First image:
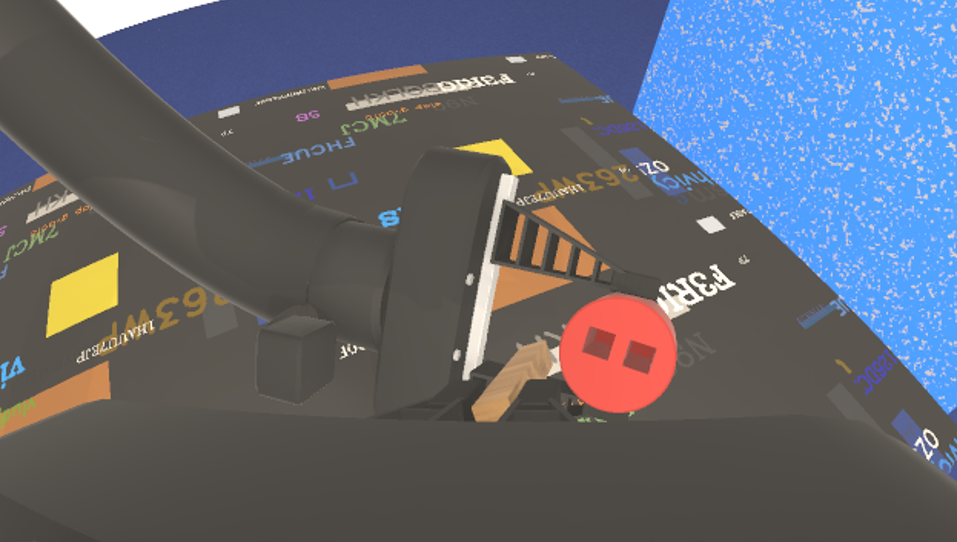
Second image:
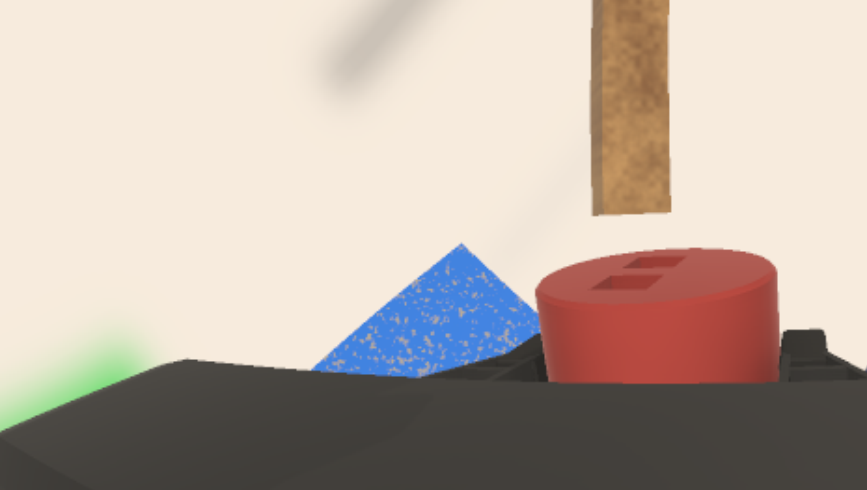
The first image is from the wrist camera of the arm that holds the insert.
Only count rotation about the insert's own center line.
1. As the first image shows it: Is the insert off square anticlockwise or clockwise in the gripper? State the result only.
anticlockwise
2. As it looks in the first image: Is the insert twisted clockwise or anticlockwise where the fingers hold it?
anticlockwise
